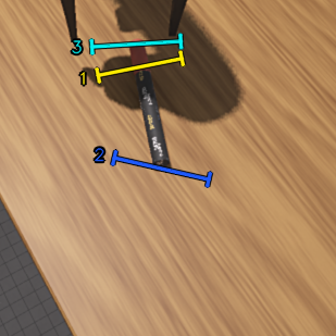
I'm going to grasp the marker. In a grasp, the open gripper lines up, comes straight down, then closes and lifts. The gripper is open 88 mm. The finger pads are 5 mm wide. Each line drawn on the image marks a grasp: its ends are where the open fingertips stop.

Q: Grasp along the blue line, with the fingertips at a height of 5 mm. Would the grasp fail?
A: Yes.
